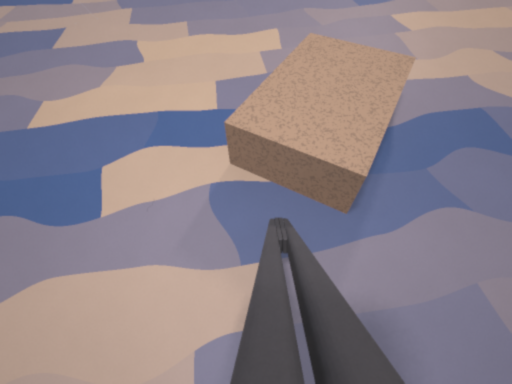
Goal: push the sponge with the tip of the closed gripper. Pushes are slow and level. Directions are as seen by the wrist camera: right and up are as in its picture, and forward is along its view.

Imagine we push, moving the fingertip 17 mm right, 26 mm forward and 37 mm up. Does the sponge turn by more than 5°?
No
